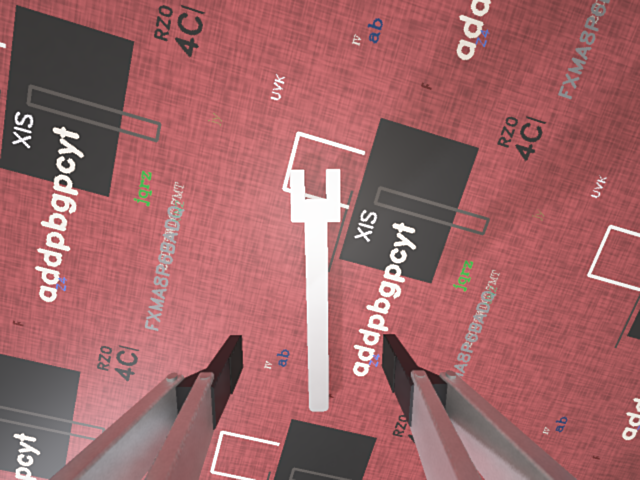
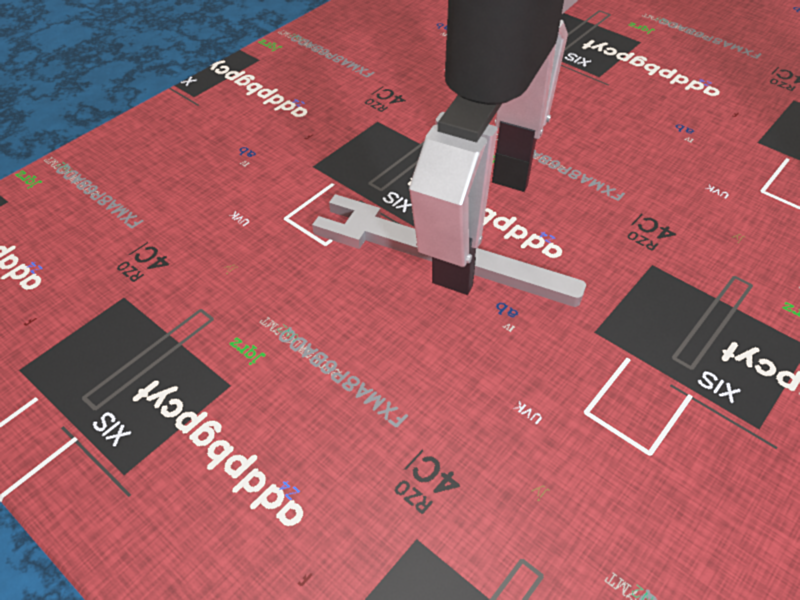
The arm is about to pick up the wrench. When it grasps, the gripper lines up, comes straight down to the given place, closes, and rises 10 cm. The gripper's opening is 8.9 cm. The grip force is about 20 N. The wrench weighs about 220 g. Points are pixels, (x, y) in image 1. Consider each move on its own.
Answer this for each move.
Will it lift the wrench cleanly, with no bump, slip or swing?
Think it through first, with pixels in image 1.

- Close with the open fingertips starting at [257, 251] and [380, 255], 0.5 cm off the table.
Way in: clear.
The fingers overlap it by 0.4 cm from their tips.
Width at the pads: 1.5 cm
Once gripped, the pads press on it head-on.
Weight: about 220 g
Center of mass: [316, 286], 2.5 cm horizontally from the middle of where it's gripped
The pads can hold that.
Answer: Yes.

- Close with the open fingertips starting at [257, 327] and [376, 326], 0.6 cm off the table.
Way in: clear.
The fingers overlap it by 0.3 cm from their tips.
Width at the pads: 1.5 cm
Once gripped, the pads press on it head-on.
Weight: about 220 g
Center of mass: [316, 286], 3.1 cm horizontally from the middle of where it's gripped
The pads can hold that.
Answer: Yes.

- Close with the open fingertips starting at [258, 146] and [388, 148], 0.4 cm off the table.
Way in: clear.
Between the pads: nothing. They close 0.4 cm to the side of it.
Answer: No.

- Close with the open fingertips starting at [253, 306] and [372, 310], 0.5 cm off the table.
Way in: clear.
The fingers overlap it by 0.4 cm from their tips.
Width at the pads: 1.5 cm
Once gripped, the pads press on it head-on.
Weight: about 220 g
Center of mass: [316, 286], 1.6 cm horizontally from the middle of where it's gripped
The pads can hold that.
Answer: Yes.
